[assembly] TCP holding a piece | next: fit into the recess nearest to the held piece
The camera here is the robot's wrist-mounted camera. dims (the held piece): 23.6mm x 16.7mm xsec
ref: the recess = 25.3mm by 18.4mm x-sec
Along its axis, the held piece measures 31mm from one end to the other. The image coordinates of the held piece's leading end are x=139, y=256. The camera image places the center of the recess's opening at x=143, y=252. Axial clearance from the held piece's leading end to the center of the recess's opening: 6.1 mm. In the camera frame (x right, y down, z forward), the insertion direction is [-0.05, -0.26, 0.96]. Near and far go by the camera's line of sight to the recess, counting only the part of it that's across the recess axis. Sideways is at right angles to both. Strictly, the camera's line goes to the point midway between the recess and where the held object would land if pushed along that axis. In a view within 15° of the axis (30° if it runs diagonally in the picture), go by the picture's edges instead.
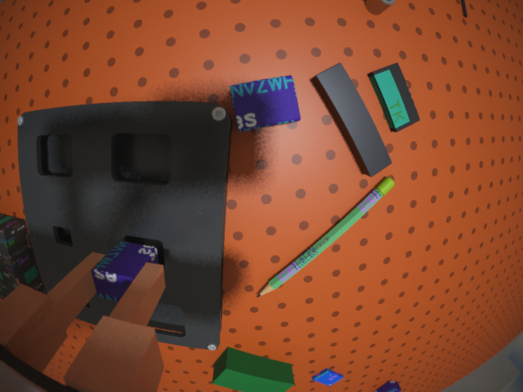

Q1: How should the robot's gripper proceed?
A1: It's lined up and straight, so slide it straight in.
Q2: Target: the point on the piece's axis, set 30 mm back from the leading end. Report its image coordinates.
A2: x=114, y=287
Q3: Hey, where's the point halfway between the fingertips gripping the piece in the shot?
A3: x=127, y=269
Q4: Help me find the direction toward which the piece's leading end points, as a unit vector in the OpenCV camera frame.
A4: [-0.04, -0.26, 0.96]
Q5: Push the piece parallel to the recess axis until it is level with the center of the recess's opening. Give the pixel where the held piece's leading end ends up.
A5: x=143, y=251
